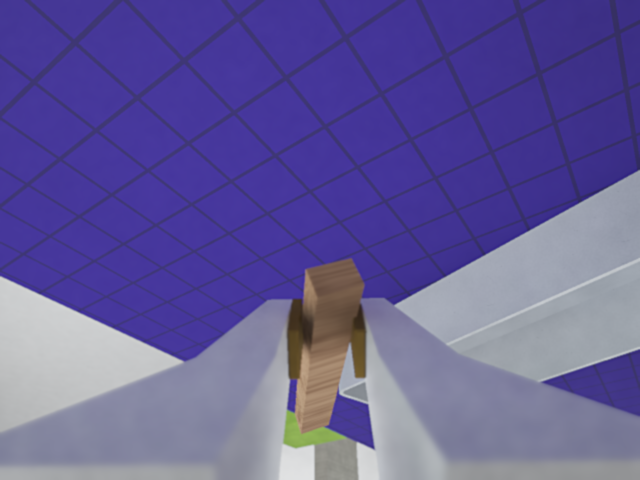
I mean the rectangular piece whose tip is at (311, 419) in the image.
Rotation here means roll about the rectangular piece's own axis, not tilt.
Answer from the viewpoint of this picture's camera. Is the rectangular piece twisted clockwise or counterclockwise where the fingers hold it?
counterclockwise
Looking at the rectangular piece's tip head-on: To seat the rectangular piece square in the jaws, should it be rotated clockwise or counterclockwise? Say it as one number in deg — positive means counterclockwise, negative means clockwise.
19
